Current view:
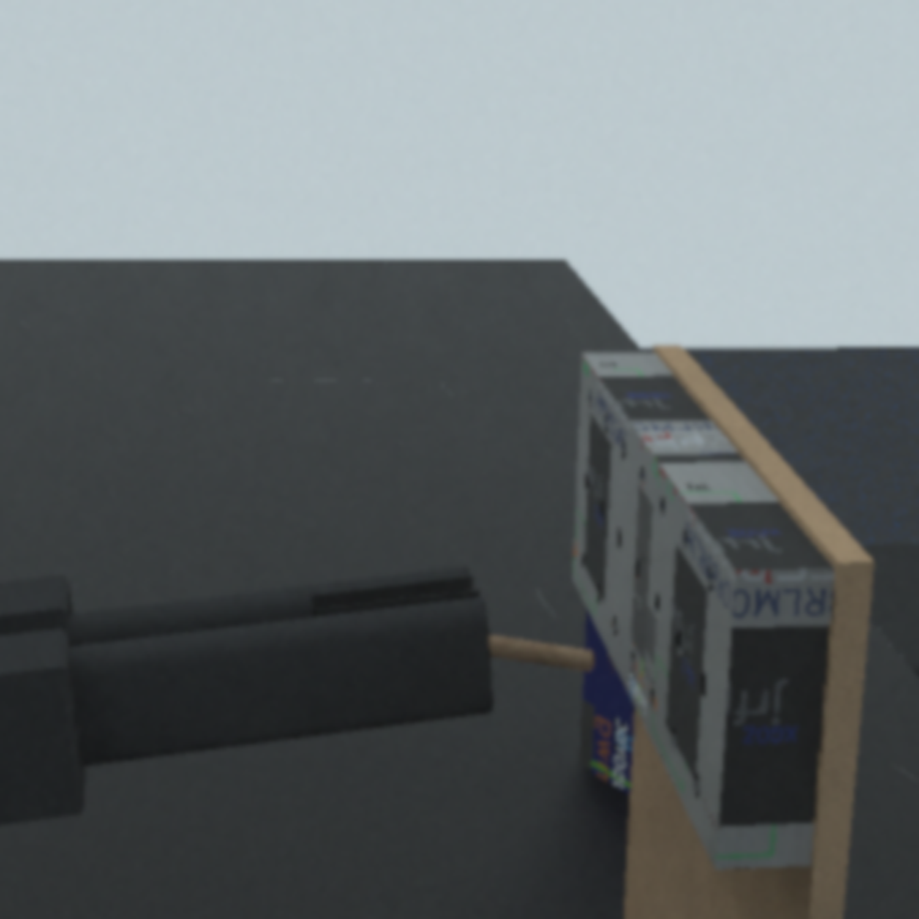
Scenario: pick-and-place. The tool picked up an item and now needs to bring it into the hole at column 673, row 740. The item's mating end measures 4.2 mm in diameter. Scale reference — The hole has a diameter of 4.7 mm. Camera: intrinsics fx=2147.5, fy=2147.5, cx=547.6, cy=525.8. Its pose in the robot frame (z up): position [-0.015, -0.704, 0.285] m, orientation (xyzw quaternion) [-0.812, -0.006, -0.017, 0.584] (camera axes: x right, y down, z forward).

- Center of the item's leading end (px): (593, 661)
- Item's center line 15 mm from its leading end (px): (519, 650)
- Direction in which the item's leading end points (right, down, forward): [0.98, 0.16, 0.14]
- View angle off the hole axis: 78°
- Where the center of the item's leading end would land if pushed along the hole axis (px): (639, 660)

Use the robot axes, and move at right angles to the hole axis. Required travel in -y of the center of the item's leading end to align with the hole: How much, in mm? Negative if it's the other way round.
33

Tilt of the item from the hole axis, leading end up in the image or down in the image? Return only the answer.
Down

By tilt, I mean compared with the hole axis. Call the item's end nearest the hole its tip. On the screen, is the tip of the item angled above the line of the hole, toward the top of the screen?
No

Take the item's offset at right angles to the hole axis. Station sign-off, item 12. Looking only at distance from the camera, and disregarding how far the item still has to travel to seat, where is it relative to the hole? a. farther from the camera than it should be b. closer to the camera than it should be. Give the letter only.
a

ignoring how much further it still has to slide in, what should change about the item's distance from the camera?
make it closer

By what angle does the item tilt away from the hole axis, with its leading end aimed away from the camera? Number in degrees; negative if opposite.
0

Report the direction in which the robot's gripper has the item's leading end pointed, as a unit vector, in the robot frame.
[0.98, 0.07, -0.16]

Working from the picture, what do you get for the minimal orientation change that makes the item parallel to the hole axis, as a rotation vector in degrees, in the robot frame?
[1, -9, 4]
